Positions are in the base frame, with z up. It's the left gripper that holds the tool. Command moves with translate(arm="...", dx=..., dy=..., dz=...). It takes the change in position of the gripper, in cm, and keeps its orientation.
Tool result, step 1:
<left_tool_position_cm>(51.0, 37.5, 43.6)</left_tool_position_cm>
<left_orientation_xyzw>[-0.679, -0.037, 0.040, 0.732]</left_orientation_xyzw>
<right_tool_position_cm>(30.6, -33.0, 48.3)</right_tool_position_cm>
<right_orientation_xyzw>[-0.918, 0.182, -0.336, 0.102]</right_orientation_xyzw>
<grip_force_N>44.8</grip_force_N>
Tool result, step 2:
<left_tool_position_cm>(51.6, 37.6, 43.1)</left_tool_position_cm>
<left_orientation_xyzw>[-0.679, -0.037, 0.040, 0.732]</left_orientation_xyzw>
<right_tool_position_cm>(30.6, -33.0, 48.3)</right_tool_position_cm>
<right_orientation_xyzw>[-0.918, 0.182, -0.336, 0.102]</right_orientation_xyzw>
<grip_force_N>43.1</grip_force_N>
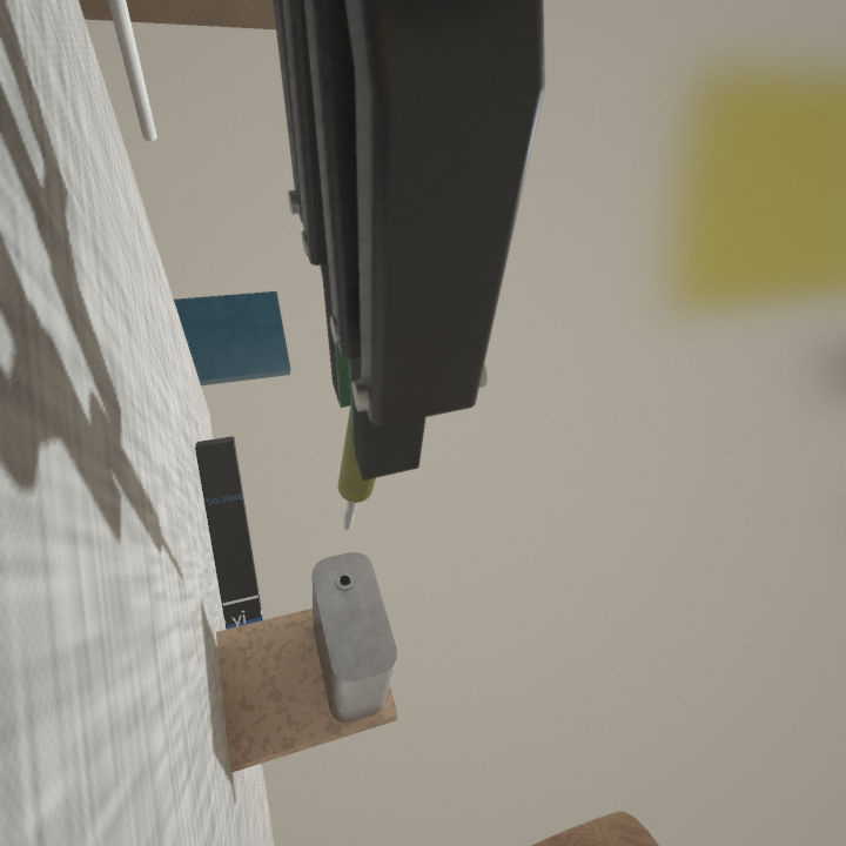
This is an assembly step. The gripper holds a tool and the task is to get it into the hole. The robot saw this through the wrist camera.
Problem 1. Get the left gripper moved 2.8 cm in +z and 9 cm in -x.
translate(arm="left", dx=-9.0, dy=0.0, dz=2.8)
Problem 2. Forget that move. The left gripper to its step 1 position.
translate(arm="left", dx=-0.6, dy=-0.1, dz=0.5)
